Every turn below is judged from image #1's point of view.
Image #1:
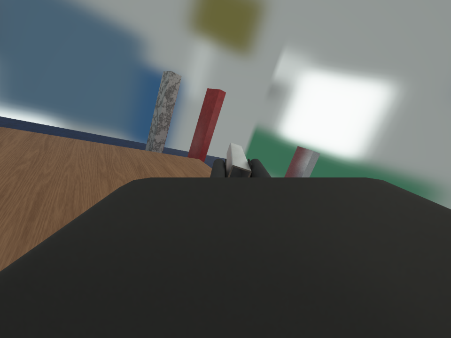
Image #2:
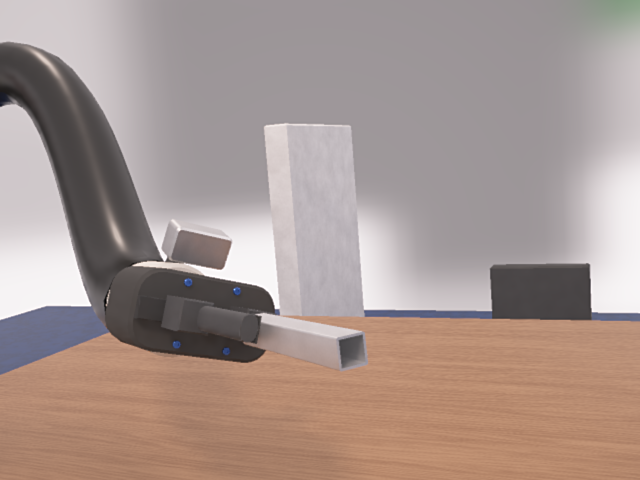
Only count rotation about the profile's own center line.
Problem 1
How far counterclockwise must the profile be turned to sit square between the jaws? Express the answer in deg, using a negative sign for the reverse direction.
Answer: 19
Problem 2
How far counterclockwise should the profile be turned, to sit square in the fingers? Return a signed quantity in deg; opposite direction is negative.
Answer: 19
